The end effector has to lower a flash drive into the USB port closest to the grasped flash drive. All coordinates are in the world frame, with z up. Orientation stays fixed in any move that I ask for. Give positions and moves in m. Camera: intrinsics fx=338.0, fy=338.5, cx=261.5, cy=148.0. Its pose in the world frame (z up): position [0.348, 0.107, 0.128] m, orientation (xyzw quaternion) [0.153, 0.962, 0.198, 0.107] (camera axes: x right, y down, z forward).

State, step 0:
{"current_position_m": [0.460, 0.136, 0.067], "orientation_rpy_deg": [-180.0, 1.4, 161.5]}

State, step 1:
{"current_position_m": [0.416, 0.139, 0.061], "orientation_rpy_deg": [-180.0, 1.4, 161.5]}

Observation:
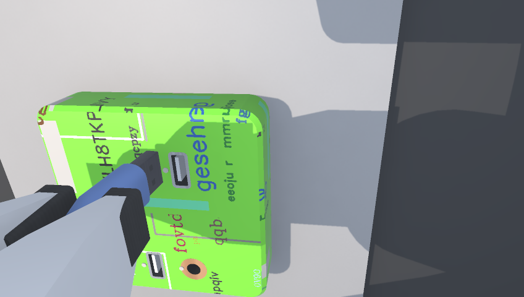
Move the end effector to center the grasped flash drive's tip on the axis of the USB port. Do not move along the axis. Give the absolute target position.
[0.411, 0.145, 0.061]
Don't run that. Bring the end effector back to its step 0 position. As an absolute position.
[0.460, 0.136, 0.067]
